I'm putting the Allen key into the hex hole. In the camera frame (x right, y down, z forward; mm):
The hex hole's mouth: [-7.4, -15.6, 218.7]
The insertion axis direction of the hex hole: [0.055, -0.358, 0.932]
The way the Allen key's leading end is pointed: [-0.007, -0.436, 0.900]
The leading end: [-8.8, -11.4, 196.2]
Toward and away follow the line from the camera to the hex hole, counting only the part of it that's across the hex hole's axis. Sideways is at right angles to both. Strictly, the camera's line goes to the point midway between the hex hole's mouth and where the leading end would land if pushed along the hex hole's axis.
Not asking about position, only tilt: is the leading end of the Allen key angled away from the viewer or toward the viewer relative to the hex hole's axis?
toward
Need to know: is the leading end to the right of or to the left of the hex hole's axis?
left
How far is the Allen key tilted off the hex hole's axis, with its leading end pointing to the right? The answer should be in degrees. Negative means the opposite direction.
-5
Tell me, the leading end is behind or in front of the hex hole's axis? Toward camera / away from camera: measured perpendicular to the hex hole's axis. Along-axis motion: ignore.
in front
